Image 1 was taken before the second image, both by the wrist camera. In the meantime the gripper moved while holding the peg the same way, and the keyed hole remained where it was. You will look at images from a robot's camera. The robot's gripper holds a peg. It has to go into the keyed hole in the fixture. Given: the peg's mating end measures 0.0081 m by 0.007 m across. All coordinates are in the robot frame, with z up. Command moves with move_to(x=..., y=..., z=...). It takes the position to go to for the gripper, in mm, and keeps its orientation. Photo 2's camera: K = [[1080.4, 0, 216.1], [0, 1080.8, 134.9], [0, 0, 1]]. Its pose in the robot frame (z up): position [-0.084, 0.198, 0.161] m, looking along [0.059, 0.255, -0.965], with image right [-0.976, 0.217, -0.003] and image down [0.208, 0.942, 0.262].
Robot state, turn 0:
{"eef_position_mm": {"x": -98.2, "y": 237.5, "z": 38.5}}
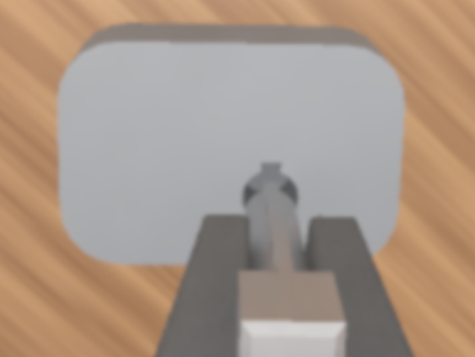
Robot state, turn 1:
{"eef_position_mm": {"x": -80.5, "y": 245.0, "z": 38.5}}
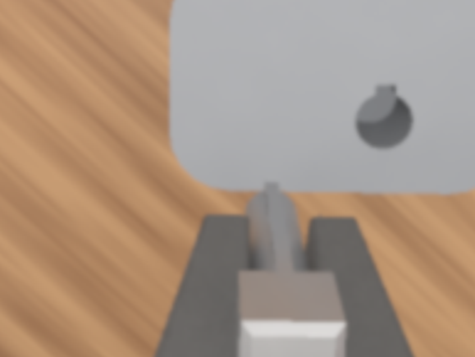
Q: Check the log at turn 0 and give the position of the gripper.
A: {"x": -98.2, "y": 237.5, "z": 38.5}
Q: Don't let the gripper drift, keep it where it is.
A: move_to(x=-80.5, y=245.0, z=38.5)
